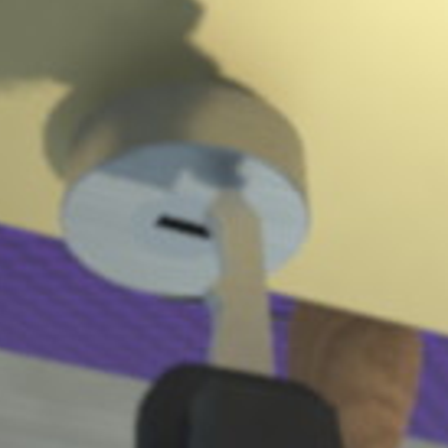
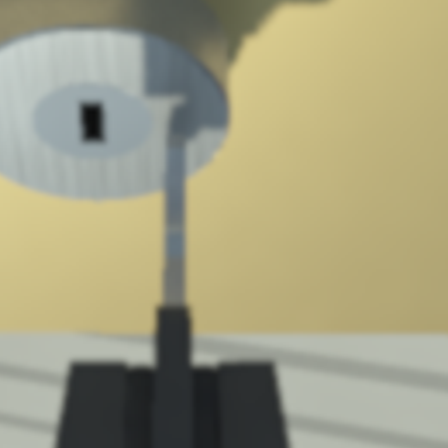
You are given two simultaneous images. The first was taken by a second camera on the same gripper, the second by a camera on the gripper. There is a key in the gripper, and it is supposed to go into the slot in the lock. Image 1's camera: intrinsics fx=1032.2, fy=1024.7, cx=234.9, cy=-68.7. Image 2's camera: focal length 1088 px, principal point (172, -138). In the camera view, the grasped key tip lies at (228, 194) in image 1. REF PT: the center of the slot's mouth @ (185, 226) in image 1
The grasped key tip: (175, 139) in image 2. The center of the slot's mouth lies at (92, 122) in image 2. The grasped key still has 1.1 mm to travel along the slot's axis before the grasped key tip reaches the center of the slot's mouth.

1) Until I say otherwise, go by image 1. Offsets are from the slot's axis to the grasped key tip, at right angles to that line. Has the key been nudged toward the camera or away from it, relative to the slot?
Toward it
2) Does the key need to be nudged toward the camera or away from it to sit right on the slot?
Away from it
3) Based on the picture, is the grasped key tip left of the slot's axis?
No
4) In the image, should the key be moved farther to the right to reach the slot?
No
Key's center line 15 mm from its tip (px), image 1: (235, 320)
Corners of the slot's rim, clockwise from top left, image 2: (78, 100), (103, 100), (106, 143), (81, 143)
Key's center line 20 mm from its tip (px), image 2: (173, 327)
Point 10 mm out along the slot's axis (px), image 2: (86, 206)
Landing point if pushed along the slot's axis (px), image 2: (175, 131)
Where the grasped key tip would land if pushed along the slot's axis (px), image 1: (227, 187)
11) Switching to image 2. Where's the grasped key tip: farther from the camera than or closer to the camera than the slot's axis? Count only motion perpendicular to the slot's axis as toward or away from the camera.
Farther
